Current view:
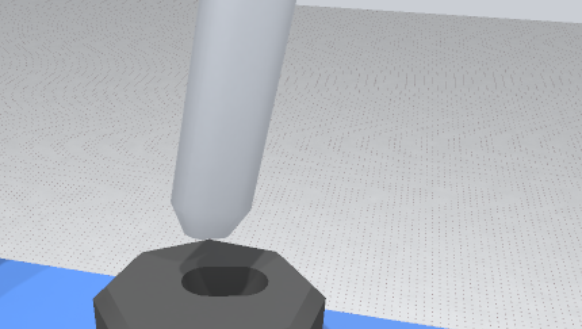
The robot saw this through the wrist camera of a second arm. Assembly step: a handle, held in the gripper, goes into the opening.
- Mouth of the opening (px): (224, 280)
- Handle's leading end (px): (206, 231)
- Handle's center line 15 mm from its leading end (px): (226, 121)
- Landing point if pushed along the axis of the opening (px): (206, 286)
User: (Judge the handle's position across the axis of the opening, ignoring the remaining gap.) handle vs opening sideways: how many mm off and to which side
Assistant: 2.5 mm, left
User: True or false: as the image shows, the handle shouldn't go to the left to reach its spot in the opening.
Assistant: True
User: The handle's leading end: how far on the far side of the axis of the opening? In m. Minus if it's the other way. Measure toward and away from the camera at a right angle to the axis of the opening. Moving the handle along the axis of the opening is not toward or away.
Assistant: -0.0016
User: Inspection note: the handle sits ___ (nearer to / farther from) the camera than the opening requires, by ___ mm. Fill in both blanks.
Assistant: Nearer to, 1.6 mm
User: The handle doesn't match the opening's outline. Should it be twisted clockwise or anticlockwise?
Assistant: clockwise
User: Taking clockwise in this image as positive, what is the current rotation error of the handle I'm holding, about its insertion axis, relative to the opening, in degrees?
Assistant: -22°
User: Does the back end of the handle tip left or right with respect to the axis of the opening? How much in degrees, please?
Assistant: 9° right
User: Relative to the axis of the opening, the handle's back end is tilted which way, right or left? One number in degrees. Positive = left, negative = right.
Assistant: -9
